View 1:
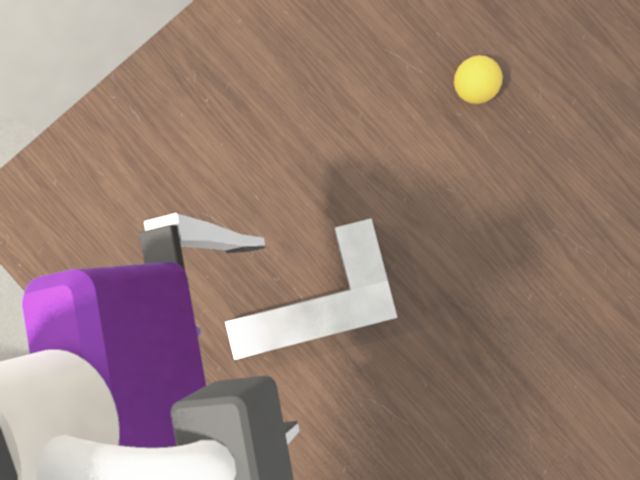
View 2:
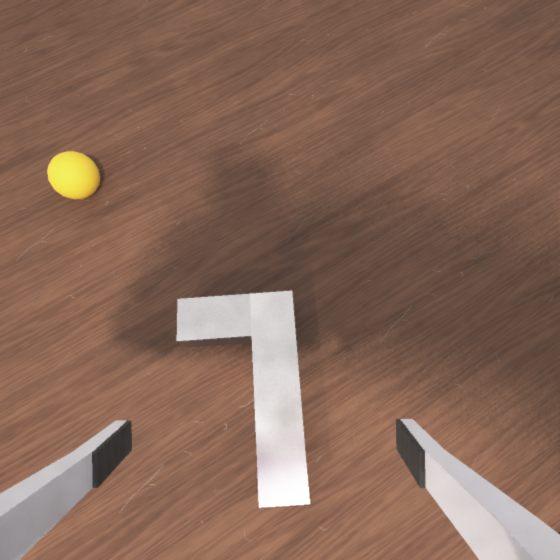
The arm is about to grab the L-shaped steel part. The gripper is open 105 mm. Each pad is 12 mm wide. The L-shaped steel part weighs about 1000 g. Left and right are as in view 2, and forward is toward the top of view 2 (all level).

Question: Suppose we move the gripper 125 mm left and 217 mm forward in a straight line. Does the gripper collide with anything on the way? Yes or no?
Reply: No
